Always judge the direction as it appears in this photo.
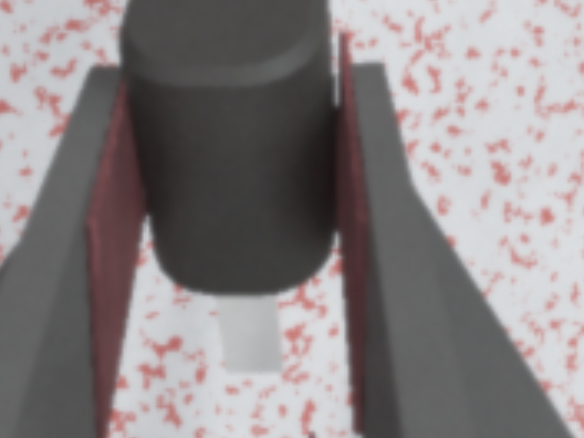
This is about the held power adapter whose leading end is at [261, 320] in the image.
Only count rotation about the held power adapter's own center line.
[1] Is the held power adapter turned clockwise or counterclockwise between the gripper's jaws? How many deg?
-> 5° clockwise
